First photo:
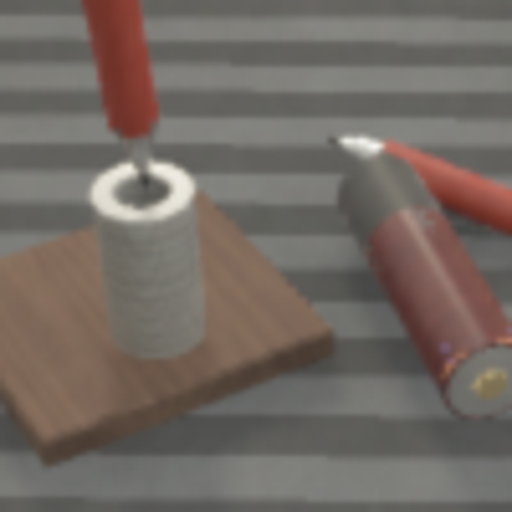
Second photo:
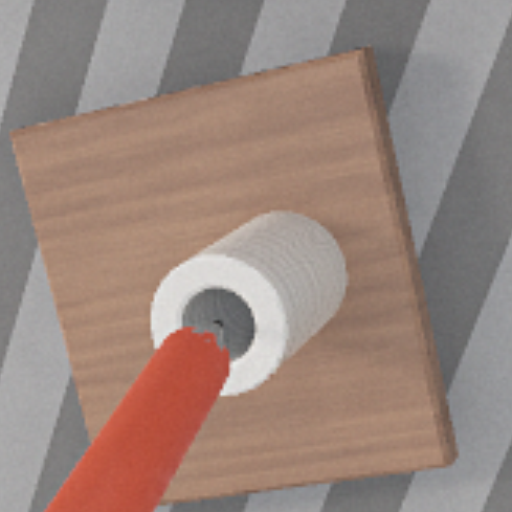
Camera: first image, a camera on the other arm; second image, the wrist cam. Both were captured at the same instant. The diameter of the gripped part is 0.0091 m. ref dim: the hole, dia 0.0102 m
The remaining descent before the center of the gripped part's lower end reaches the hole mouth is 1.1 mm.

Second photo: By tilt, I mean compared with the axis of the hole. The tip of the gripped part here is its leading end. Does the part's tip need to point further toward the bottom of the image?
Yes
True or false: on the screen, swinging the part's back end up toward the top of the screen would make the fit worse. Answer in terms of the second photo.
False
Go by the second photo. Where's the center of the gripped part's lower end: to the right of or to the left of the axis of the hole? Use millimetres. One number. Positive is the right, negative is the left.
1
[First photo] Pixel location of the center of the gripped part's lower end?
(146, 186)
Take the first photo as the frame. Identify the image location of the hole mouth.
(142, 190)
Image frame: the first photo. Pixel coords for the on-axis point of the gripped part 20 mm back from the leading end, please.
(129, 99)
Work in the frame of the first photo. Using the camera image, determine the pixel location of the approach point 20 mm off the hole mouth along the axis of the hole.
(130, 94)
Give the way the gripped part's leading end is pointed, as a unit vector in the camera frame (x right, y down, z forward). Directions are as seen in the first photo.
[0.04, 0.62, 0.79]
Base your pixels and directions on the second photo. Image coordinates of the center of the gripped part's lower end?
(218, 323)
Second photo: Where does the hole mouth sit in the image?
(216, 327)
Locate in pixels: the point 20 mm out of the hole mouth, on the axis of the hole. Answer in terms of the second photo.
(165, 366)
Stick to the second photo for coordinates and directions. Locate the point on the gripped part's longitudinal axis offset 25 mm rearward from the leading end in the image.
(176, 390)
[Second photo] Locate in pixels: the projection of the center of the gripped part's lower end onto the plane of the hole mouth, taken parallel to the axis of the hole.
(220, 321)
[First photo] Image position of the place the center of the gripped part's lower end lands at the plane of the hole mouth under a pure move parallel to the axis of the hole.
(147, 191)
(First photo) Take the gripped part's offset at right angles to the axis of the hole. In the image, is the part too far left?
No
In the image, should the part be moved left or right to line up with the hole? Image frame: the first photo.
Left
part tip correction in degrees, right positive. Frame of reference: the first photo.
-3.2
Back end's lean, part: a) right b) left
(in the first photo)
b
